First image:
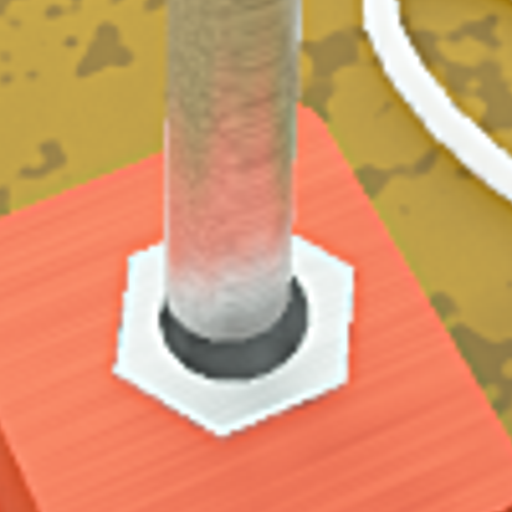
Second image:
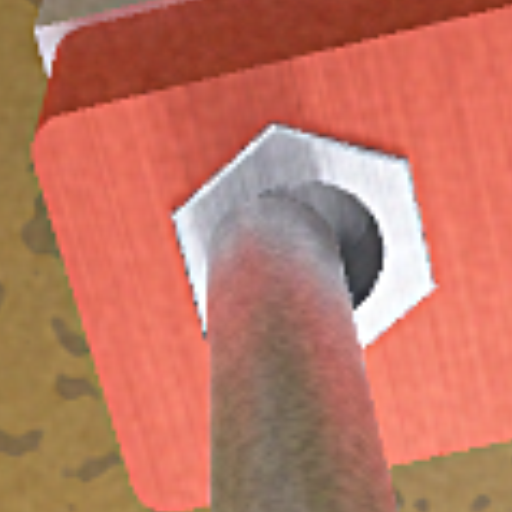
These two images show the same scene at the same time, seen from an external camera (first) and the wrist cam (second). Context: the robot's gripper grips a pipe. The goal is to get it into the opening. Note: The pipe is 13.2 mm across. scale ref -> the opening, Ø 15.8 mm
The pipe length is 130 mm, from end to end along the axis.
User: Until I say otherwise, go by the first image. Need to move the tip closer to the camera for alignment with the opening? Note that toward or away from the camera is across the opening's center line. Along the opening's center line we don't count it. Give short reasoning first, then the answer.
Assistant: The first image: tip at (227, 287), opening at (234, 316)
The second image: tip at (273, 258), opening at (304, 254)
Let g be the gap along the axis, d the offset away from the first image's camera, and s the offset to the right in the first image
s ≈ -0.5 mm
In the first image it looks 2.9 mm out along the axis: 0.56 g + 0.83 d = 2.9
In the second image it looks -3.2 mm across the axis (right is positive): -0.97 d + 0.24 s = -3.2
Solving: g = 0.5 mm, d = 3.2 mm
So: yes
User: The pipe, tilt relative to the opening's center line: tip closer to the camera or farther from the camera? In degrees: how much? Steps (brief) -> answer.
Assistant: If it were straight, the pipe would be seen about 35° from end-on
It's seen about 35° from end-on
Its tail end leans 35 - 35 = 0°
So: 0 degrees
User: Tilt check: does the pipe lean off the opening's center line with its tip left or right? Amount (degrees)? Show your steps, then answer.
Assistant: Tip at (227, 287)
30 mm back along its center line: (231, 106)
If it were straight, that would be at (210, 110)
The difference has a component of 21.0 px right
At about 10.07 px/mm, that's 21.0 / 10.07 = 2.1 mm
Its tail end leans asin(2.1 / 30) = 4° that way, so its tip points left
So: left, 4 degrees
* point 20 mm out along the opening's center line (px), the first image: (223, 200)
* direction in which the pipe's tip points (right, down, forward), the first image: [-0.02, 0.77, 0.64]
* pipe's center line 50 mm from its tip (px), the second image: (298, 476)
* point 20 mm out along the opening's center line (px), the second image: (316, 341)
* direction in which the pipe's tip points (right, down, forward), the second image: [0.00, -0.35, 0.94]
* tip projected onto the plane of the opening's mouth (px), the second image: (272, 256)
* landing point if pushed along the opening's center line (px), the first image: (227, 290)
